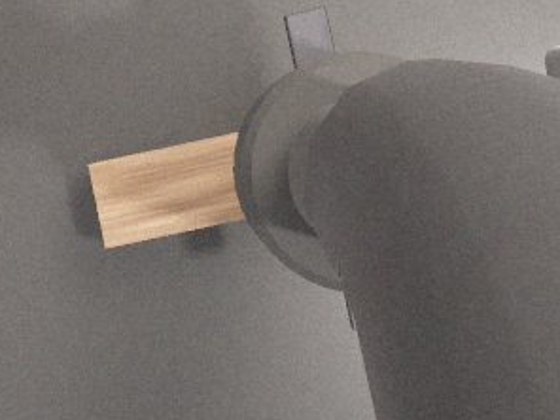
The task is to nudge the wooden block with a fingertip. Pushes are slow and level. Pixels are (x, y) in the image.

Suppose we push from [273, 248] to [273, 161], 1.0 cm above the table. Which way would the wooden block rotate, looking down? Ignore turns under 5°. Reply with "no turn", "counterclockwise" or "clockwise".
counterclockwise
